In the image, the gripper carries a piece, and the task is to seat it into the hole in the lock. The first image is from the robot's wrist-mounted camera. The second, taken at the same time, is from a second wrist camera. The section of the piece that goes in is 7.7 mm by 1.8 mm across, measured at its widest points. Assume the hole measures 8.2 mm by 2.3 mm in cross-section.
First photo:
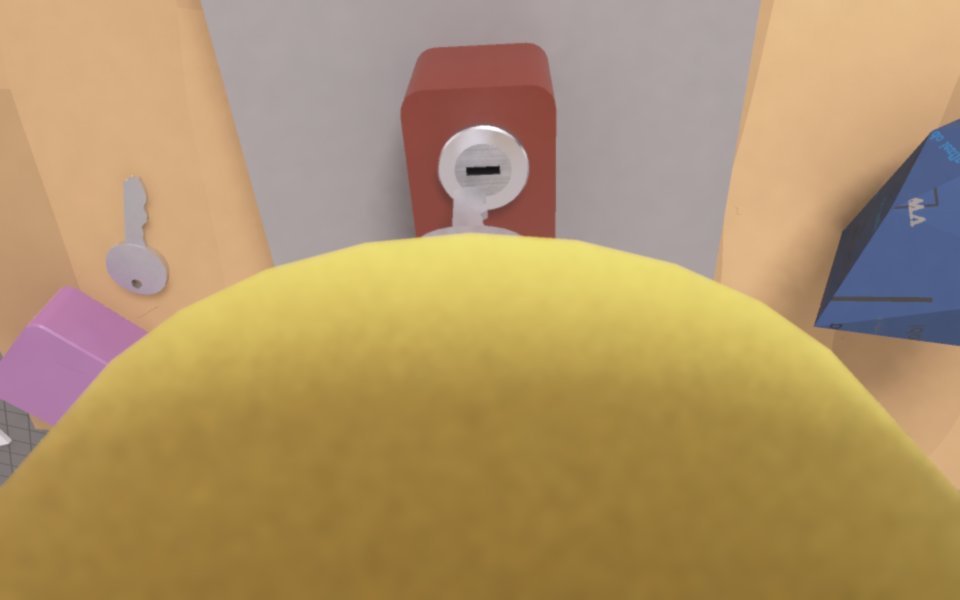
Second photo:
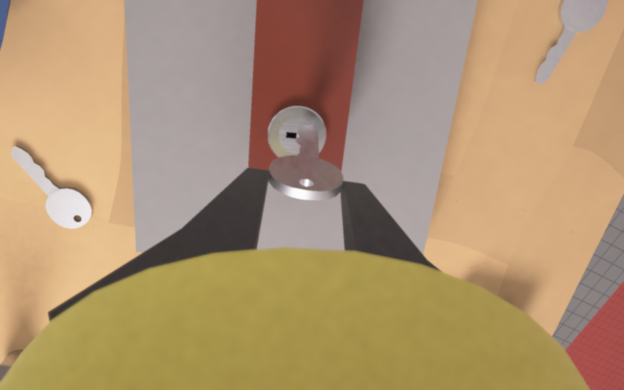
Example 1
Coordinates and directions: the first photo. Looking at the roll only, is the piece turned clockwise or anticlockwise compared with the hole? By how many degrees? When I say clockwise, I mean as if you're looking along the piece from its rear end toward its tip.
clockwise, 3 deg
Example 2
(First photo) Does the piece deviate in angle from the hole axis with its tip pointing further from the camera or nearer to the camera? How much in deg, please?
further, 9 deg
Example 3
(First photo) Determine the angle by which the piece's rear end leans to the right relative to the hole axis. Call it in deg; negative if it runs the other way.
2
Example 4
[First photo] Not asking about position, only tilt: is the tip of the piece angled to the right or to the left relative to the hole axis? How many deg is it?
left, 2 deg
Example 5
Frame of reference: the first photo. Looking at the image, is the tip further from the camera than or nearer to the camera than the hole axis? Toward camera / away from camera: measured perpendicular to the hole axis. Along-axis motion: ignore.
further
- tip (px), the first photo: [470, 190]
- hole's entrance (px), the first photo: [483, 170]
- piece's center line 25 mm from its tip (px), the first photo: [471, 228]
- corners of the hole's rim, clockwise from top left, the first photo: [465, 167], [500, 165], [500, 174], [466, 175]
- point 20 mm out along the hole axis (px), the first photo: [480, 210]
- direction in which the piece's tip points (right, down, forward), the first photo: [-0.02, -0.45, 0.89]
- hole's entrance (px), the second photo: [297, 135]
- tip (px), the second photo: [307, 128]
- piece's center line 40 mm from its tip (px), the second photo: [305, 179]
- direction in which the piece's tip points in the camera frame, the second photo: [0.00, -0.50, 0.87]
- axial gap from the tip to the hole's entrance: 2.7 mm
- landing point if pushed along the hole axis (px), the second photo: [306, 126]
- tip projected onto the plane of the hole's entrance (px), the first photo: [471, 185]
